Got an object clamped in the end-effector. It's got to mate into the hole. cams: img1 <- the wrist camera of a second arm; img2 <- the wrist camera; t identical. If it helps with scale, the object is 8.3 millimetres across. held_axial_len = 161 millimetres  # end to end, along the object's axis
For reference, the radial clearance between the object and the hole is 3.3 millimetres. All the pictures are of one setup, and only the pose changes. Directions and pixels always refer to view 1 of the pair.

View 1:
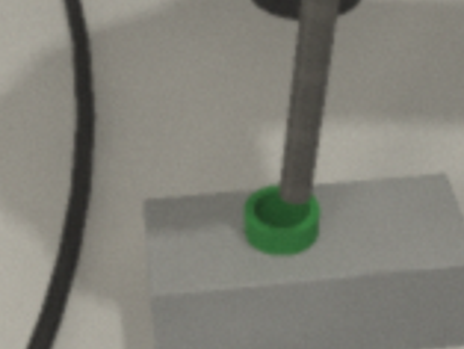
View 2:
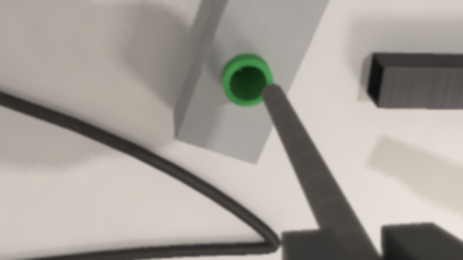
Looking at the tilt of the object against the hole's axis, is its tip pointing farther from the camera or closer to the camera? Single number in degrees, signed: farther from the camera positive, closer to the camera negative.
-5.2
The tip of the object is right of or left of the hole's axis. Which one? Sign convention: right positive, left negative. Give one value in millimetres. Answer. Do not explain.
3.3
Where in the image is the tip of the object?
(295, 194)
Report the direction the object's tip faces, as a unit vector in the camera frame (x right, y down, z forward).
[-0.13, 0.79, 0.60]
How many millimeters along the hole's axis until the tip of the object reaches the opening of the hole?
11.3 mm

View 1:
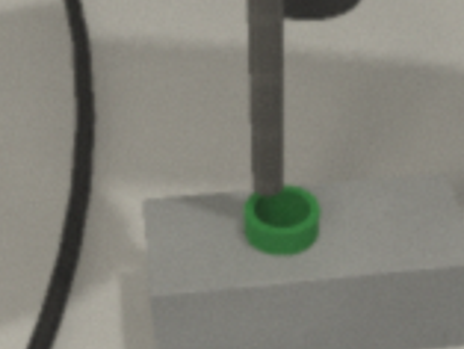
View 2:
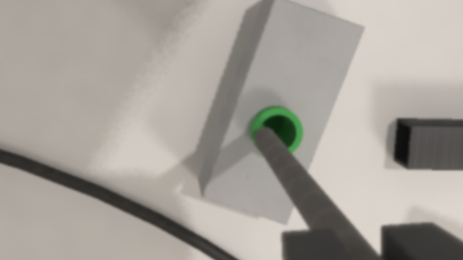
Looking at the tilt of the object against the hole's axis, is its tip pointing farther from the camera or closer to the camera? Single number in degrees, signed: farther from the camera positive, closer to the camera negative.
-1.3
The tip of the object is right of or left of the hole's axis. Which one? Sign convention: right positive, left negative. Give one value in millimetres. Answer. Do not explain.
-3.6
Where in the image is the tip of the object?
(268, 186)
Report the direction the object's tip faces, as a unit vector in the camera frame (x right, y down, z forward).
[-0.03, 0.75, 0.66]
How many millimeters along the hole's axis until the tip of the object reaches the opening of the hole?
3.9 mm
